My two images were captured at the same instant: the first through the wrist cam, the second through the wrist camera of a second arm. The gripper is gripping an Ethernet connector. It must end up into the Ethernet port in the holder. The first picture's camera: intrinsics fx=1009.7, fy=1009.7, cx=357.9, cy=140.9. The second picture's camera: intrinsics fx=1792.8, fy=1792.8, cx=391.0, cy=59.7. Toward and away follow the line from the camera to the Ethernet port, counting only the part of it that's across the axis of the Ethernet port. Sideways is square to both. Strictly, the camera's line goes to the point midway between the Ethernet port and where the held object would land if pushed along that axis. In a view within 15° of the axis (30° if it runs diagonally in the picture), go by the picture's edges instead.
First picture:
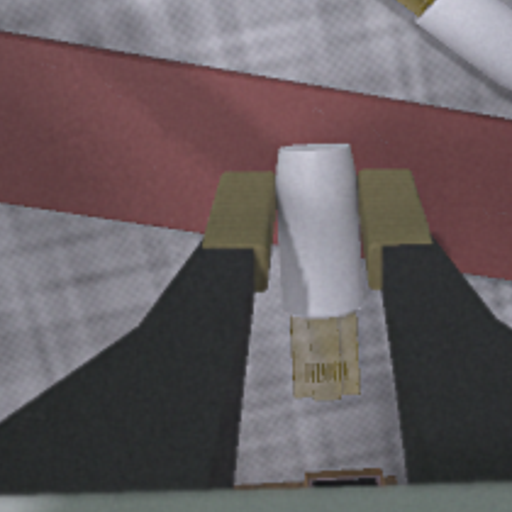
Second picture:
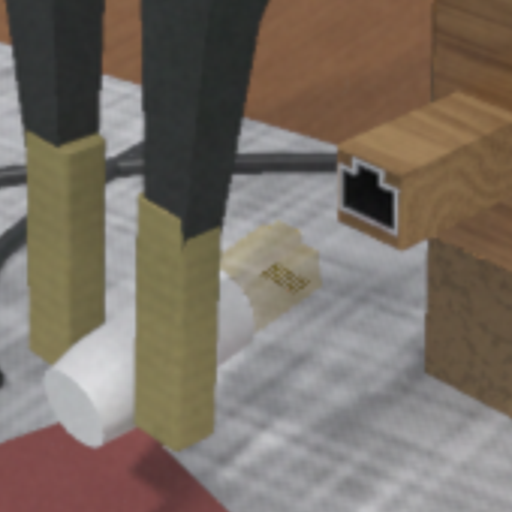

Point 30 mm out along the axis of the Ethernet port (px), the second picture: (229, 265)
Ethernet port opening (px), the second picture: (368, 199)

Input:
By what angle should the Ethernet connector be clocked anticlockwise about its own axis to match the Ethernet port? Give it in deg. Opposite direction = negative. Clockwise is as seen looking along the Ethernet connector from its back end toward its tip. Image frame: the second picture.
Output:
2
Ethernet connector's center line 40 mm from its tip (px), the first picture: (315, 168)
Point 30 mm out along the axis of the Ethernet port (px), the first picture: (343, 337)

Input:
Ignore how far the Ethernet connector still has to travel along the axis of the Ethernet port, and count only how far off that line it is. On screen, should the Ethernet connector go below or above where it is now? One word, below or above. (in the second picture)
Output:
above

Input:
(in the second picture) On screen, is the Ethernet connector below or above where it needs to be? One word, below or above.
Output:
below

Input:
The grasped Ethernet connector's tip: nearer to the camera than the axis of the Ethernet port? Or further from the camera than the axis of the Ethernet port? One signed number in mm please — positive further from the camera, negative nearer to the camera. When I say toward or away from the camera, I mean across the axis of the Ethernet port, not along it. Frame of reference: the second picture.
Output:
-1.7

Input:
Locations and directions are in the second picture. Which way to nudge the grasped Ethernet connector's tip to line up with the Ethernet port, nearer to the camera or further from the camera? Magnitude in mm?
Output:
Further, 1.7 mm
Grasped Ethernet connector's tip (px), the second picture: (293, 253)
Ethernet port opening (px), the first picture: (345, 489)
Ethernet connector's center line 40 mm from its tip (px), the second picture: (93, 393)
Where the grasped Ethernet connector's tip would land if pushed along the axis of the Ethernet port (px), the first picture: (329, 487)
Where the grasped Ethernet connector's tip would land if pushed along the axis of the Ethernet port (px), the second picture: (381, 211)

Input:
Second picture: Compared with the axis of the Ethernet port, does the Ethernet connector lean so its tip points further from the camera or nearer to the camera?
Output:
Nearer

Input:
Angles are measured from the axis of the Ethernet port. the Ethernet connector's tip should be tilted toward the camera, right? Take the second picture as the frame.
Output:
no
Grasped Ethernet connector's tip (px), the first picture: (327, 390)

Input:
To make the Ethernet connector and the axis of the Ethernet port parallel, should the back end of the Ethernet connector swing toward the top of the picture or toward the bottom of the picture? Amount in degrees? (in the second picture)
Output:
Up, 8°

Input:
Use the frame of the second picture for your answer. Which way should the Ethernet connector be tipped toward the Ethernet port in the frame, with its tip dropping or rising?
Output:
dropping

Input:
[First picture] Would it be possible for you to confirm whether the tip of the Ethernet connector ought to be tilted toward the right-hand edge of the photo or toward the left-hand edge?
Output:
It ought to be tilted toward the left-hand edge.

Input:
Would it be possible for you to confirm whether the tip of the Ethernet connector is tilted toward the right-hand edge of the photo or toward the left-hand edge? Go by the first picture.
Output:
It is tilted toward the right-hand edge.
